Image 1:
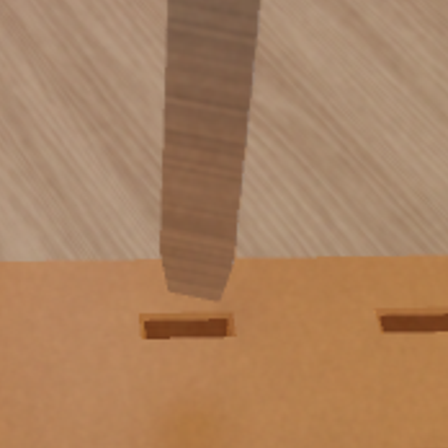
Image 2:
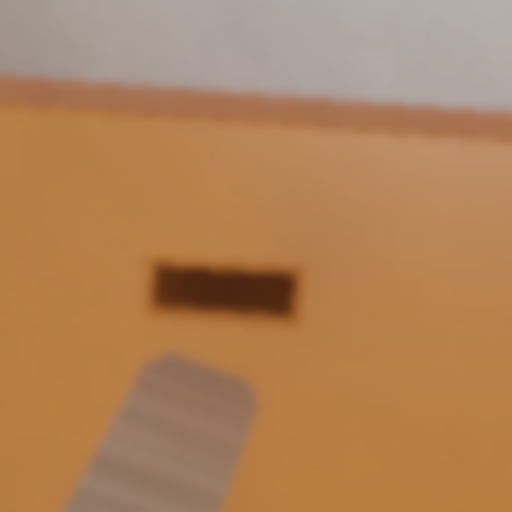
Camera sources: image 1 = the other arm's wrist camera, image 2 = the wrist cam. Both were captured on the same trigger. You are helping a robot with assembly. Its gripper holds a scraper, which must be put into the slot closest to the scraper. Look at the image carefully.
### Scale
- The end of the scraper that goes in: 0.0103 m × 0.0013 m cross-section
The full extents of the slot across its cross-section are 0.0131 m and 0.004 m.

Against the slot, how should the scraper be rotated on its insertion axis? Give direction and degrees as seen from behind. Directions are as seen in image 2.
Anticlockwise 17°

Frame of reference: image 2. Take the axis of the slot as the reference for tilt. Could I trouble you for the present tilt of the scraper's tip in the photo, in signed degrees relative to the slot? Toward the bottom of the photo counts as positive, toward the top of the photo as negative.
-5°

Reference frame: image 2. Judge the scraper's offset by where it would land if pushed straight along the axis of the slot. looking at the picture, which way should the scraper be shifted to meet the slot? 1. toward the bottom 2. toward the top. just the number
2

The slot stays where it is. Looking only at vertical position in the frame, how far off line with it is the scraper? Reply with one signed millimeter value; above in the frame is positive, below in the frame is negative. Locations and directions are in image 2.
-6 mm
